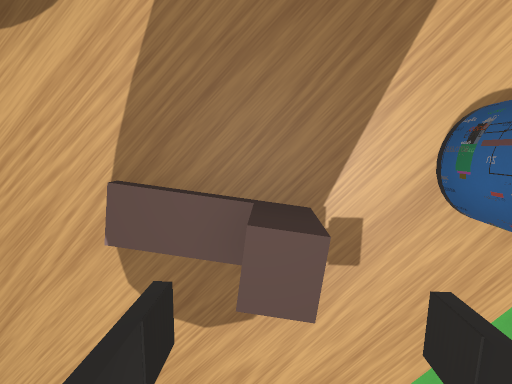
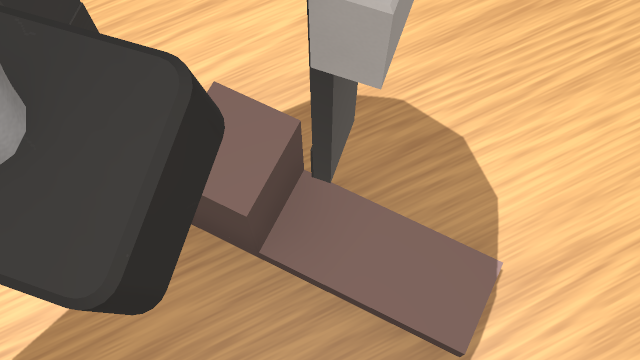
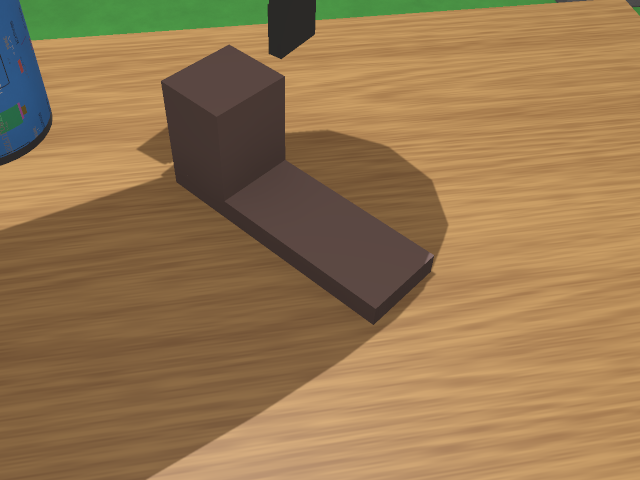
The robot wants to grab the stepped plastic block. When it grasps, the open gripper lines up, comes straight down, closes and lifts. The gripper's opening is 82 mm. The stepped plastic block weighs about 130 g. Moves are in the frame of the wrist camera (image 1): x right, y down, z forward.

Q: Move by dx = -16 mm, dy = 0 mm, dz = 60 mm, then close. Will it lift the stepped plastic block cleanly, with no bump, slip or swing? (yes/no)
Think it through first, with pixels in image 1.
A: Open fingertips: (177, 265) and (328, 270)
Their height above the table: 39 mm
Way in: clear.
The fingers overlap it by 23 mm from their tips.
Width at the pads: 39 mm
Once gripped, the pads press on it head-on.
Weight: about 130 g
Center of mass: (244, 240), 22 mm horizontally from the middle of where it's gripped
The pads can hold that.
Answer: yes

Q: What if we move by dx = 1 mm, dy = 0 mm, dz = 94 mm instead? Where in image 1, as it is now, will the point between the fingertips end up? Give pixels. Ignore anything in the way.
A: (277, 253)

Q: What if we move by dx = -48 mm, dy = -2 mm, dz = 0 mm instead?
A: (150, 312)

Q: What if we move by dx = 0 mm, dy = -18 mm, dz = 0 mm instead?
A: (297, 264)

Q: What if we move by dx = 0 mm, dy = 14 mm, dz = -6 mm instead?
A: (300, 373)

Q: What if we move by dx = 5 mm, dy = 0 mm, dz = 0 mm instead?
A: (311, 318)

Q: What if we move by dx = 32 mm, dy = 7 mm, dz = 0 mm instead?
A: (395, 340)

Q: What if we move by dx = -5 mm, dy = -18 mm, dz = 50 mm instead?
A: (272, 238)

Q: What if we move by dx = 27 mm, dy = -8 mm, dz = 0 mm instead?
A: (379, 294)
